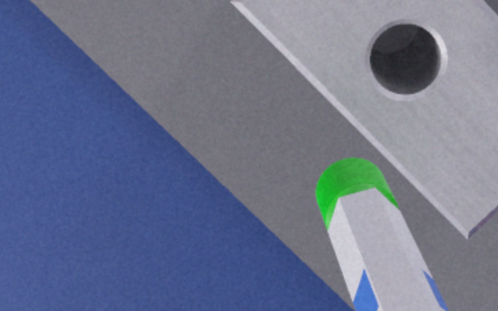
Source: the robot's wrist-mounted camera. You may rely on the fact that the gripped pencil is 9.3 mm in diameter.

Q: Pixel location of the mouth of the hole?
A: (406, 60)

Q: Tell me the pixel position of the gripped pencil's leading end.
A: (350, 188)

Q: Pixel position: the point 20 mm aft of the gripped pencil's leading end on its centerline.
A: (376, 252)

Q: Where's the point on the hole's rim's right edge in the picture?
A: (442, 59)

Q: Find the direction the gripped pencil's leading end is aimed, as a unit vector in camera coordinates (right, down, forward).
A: [-0.19, -0.39, 0.90]

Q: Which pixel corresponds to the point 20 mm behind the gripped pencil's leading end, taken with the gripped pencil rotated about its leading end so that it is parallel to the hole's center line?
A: (356, 231)

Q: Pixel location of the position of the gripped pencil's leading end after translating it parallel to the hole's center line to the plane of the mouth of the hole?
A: (345, 159)

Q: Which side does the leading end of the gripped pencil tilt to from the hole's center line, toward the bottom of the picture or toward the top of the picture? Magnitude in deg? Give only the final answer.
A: Up, 8 degrees

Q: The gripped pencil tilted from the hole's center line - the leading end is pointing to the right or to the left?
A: Left

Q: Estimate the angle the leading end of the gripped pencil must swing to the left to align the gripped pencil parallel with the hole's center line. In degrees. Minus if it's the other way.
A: -7

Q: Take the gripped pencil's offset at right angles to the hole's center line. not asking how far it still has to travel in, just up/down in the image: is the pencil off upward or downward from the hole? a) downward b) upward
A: a

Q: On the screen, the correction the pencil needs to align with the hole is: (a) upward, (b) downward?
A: (a) upward

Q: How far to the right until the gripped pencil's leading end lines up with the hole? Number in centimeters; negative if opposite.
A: +0.86

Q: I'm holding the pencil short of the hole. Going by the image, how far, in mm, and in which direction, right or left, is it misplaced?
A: 8.6 mm, left

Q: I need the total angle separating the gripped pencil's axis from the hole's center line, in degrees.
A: 11 degrees
